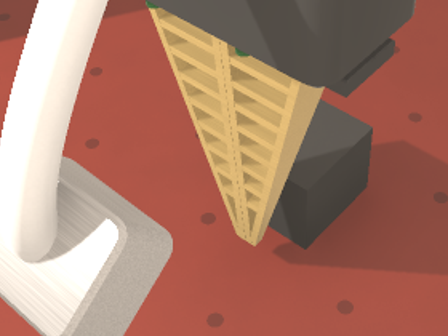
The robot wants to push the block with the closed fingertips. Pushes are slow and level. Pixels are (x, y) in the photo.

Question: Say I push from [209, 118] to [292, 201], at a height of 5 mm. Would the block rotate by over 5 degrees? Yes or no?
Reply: Yes
